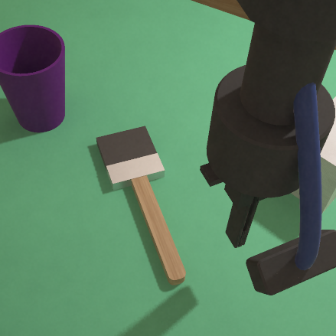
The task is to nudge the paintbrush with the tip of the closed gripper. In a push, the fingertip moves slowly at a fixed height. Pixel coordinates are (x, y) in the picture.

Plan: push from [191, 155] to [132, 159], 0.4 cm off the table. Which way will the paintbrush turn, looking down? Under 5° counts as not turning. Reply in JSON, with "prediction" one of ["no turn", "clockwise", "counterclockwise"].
{"prediction": "counterclockwise"}

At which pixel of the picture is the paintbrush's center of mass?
[139, 181]

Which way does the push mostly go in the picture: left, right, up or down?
left
